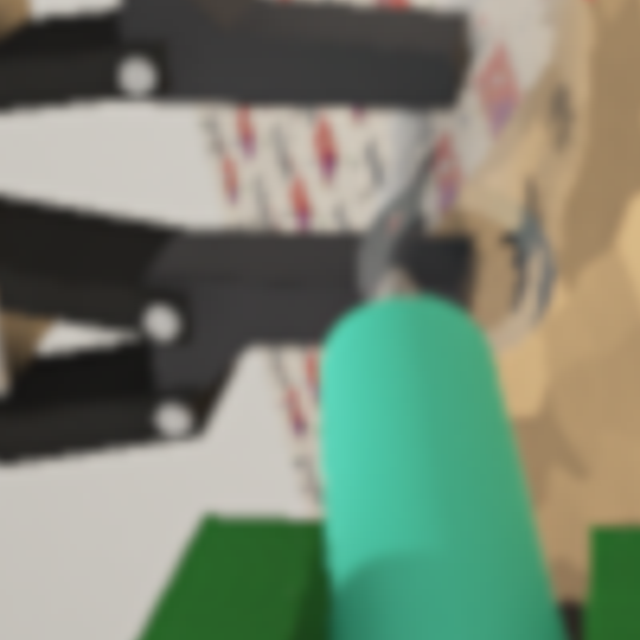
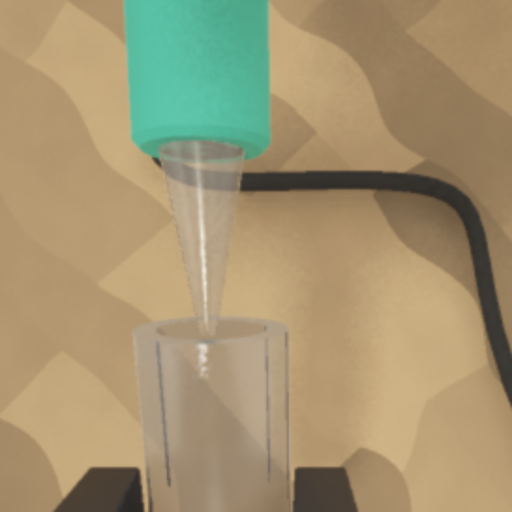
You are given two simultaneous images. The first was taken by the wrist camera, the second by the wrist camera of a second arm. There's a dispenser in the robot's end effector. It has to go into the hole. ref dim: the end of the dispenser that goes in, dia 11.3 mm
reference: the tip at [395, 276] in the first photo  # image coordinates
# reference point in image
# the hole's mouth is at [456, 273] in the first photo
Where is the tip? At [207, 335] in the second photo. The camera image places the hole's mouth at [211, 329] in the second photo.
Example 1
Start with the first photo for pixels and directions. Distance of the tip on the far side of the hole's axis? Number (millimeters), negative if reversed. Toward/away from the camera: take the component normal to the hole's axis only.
2
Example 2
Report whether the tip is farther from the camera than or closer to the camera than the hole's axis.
farther
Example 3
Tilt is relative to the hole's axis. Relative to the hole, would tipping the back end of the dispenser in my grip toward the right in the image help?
No
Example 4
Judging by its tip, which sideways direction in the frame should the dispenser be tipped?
Right
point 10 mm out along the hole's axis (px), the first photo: [447, 311]
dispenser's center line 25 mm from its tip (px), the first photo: [408, 378]
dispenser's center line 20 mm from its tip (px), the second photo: [202, 179]
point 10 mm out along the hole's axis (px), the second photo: [207, 257]
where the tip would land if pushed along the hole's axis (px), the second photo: [208, 338]
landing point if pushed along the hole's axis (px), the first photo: [395, 274]
